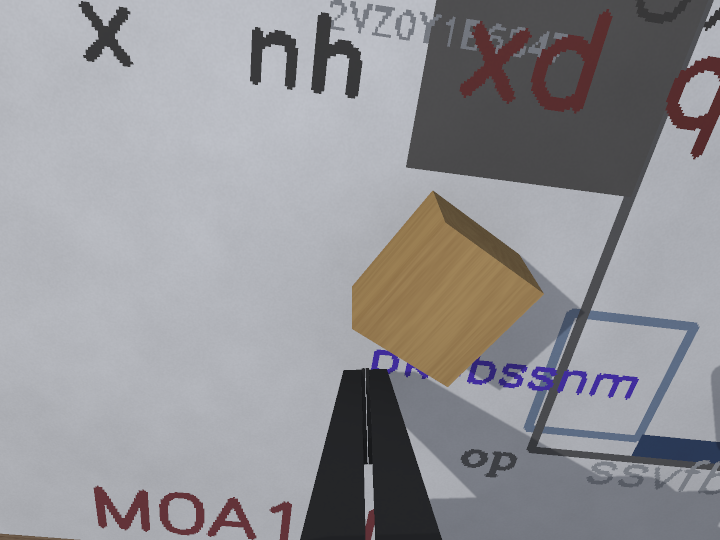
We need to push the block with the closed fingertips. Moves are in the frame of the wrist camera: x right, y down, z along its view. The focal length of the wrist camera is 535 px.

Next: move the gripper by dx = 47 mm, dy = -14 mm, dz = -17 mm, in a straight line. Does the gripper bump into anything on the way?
Yes
